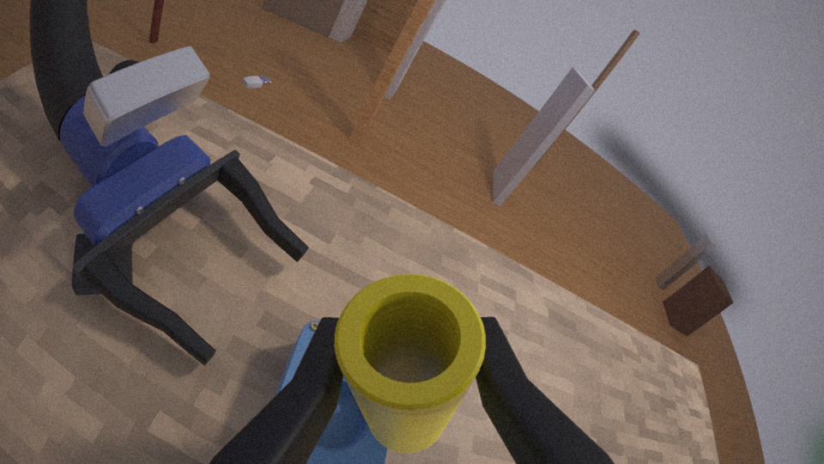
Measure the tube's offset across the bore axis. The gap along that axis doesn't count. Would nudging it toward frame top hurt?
No
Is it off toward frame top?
No
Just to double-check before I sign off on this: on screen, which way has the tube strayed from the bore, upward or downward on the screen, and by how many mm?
Downward, 1.1 mm
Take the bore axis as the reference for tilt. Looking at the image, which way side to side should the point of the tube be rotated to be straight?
Left
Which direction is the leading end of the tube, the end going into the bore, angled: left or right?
right
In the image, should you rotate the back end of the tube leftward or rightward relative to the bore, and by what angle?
Rightward, 25.9°
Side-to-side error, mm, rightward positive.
33.0 mm
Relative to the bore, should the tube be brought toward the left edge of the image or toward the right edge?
It should be brought toward the left edge.
